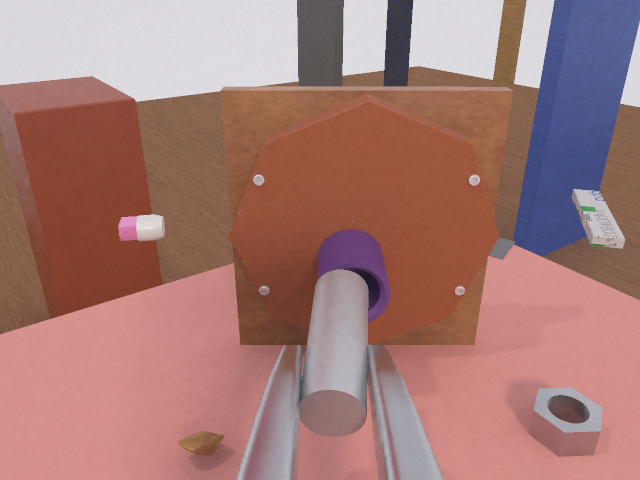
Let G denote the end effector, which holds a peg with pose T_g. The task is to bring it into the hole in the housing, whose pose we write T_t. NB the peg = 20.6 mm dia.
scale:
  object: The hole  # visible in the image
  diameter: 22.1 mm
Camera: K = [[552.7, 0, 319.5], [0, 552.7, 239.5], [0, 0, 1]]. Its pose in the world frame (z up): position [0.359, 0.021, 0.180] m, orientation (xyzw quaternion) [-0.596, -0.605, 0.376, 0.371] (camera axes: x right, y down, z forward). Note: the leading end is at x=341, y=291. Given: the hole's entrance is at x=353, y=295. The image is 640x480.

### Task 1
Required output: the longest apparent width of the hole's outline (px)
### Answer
54
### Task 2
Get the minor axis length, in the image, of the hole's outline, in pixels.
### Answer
46
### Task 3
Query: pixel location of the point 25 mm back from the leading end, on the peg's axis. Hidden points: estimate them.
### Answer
x=338, y=335
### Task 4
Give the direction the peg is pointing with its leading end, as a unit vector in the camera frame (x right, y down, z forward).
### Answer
[0.08, -0.54, 0.84]
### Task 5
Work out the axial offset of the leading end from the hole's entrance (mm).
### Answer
10
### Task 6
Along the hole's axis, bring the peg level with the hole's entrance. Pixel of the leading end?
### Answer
x=340, y=278
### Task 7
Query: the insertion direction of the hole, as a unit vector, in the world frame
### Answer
[-1.00, -0.02, 0.00]
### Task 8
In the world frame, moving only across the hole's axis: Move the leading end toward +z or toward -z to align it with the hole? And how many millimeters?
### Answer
8 mm -z
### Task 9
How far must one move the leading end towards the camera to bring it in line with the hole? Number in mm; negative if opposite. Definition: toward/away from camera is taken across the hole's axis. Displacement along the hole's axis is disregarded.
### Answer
-8
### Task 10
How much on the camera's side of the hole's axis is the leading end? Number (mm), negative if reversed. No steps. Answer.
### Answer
8
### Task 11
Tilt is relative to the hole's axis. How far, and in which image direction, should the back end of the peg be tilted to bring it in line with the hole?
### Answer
5° to the right
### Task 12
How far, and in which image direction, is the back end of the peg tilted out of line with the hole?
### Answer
5° to the left
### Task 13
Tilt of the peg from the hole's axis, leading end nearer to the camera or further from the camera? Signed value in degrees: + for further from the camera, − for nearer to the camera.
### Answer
-6
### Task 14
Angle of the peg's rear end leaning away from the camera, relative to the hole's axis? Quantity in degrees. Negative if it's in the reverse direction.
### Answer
6
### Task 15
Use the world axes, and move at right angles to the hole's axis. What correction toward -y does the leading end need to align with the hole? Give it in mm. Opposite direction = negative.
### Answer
-5
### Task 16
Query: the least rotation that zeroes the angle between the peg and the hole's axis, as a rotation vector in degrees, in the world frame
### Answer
[0, -6, 5]
